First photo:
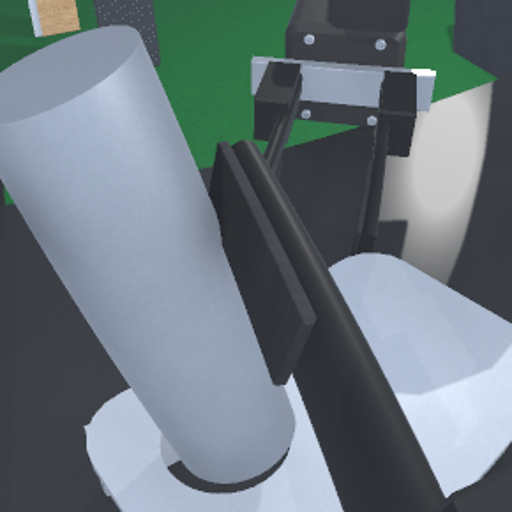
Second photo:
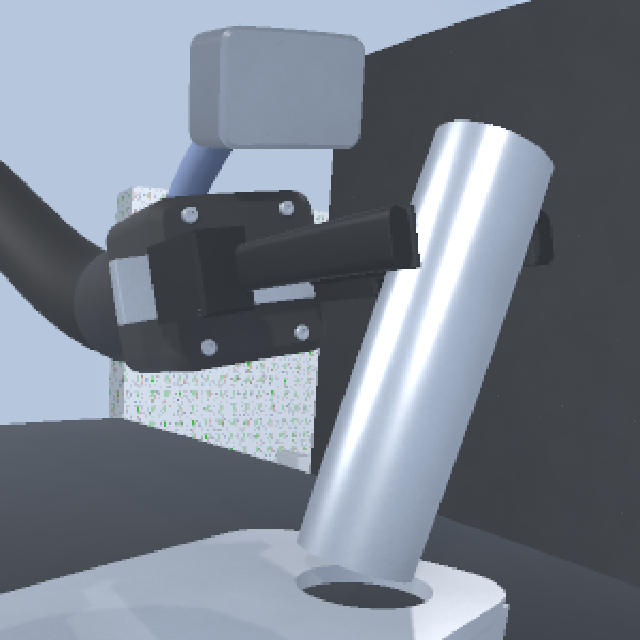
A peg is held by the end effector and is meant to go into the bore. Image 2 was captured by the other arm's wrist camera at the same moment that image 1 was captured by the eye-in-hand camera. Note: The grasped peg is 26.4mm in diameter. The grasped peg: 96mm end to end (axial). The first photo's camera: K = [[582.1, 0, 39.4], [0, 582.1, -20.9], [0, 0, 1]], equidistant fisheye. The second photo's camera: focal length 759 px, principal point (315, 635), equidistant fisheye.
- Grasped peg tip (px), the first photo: (236, 432)
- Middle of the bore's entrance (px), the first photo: (226, 438)
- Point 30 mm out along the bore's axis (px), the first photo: (228, 367)
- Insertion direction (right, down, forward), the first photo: [0.19, 0.95, 0.24]
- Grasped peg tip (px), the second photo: (354, 559)
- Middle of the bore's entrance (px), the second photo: (364, 585)
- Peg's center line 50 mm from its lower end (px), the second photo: (430, 338)
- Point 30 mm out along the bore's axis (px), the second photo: (376, 447)
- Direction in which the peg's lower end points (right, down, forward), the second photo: [-0.31, 0.91, 0.27]
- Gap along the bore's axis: 5 mm
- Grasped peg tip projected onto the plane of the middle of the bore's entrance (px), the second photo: (352, 583)
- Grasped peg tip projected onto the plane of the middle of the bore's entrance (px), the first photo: (235, 443)
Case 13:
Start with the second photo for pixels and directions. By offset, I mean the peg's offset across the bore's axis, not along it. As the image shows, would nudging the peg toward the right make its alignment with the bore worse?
No
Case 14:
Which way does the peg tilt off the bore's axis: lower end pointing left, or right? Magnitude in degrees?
Left, 14°
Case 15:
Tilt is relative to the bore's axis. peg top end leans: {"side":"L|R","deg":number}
{"side":"R","deg":14}
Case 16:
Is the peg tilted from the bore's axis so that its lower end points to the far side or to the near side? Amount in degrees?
Near side, 6°
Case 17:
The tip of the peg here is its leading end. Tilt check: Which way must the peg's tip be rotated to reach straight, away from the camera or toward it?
The tip must be rotated 6° away from the camera.
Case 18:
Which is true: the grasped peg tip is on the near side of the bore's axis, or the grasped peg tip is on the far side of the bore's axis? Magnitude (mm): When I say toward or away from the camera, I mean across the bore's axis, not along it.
Far side, 1 mm
